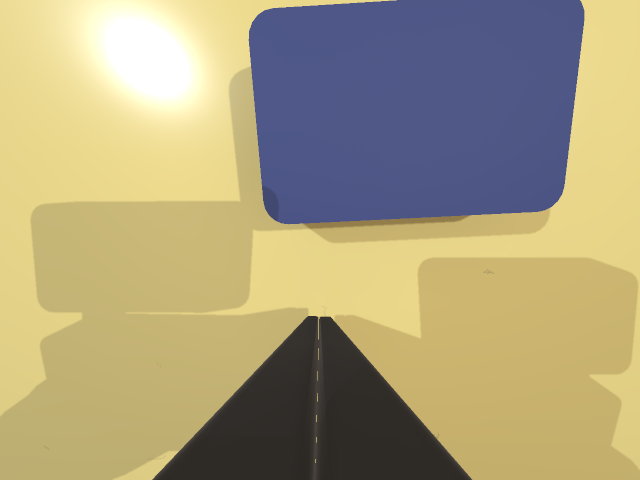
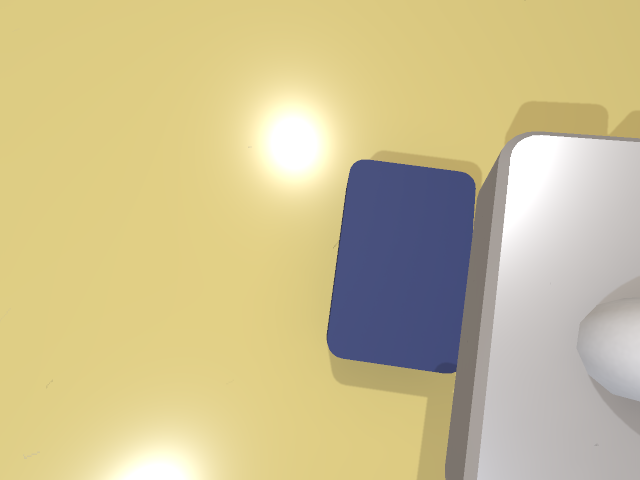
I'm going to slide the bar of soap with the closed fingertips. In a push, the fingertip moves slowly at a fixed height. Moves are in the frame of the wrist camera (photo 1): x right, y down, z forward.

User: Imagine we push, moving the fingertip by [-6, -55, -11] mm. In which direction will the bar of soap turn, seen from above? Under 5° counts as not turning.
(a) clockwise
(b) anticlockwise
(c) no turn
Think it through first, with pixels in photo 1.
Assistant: The push goes from [318, 328] to [301, 166].
In photo 1, it goes mostly up.
The center of mass is at [400, 125]. Projected to the push's height, it's at [404, 123].
The push's line passes left of the center of mass.
Pushing up, left of the center of mass, turns it clockwise.
Answer: a
